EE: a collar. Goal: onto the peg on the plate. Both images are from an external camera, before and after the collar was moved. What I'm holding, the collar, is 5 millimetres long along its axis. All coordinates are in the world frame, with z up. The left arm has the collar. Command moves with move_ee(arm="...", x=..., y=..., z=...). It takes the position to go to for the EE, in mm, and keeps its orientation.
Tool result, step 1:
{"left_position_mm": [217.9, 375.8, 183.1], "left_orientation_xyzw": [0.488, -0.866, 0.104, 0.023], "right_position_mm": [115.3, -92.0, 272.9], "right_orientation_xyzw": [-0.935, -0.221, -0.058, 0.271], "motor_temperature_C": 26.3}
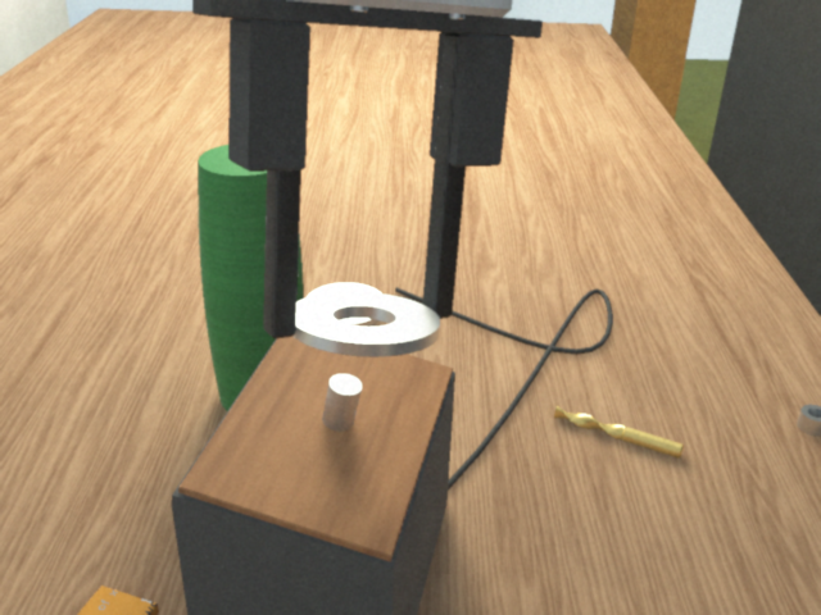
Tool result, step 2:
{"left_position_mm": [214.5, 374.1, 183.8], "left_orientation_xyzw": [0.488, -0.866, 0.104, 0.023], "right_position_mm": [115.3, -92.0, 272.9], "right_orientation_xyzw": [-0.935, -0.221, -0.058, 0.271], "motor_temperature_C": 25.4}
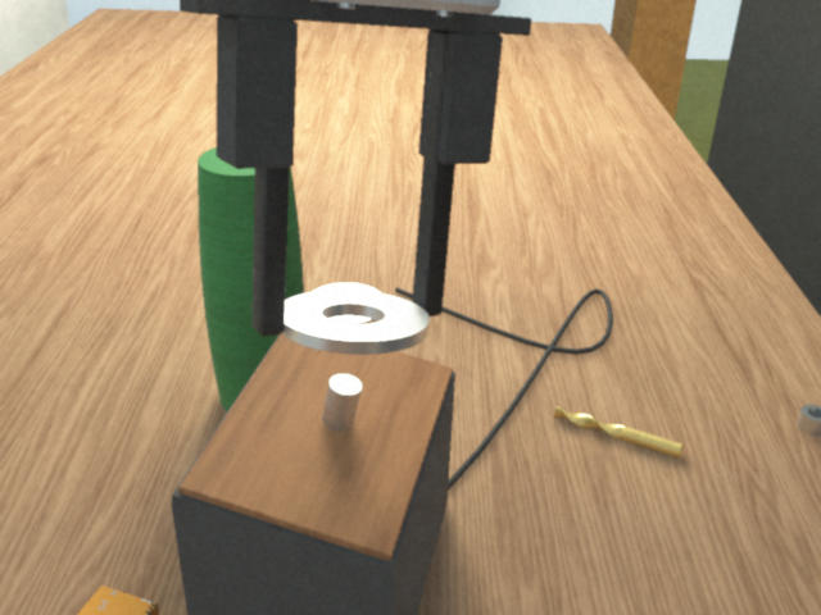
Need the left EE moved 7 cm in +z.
move_ee(arm="left", x=214.5, y=374.1, z=253.8)
